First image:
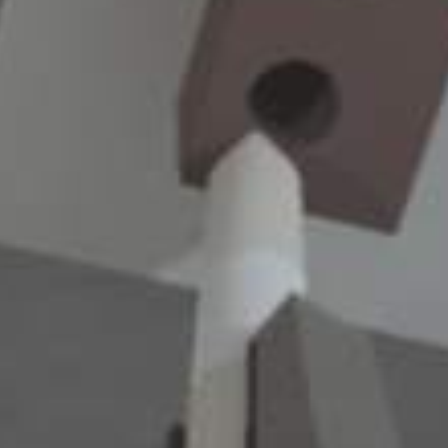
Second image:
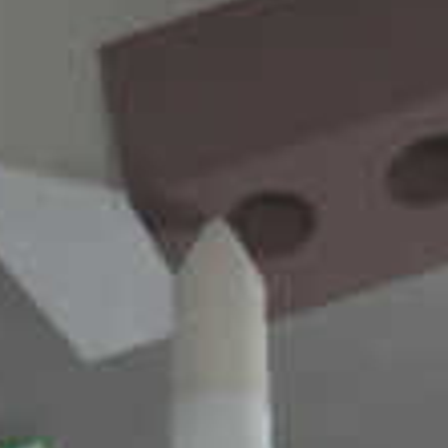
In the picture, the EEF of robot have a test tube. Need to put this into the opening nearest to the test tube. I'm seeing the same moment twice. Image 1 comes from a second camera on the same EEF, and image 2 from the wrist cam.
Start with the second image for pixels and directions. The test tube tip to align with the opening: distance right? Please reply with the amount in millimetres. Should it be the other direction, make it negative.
7.0
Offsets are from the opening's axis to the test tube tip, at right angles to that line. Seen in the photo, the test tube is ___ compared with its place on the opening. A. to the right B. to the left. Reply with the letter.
B
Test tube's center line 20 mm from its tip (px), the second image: [219, 344]
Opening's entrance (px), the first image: [293, 105]
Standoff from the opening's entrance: 0.4 mm
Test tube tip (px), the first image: [255, 141]
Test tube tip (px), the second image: [217, 226]
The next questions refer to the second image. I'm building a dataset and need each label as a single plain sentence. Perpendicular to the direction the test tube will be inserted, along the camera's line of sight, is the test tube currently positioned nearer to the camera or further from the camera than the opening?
It is positioned nearer to the camera.
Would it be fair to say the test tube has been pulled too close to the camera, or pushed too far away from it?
pulled
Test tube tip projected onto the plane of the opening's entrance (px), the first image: [254, 140]
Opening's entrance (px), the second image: [268, 227]
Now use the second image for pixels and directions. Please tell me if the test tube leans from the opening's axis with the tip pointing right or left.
Right
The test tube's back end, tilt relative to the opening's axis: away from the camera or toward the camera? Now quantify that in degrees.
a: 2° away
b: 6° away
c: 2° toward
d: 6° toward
c
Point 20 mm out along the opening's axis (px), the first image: [314, 169]
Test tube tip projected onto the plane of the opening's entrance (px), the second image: [216, 224]
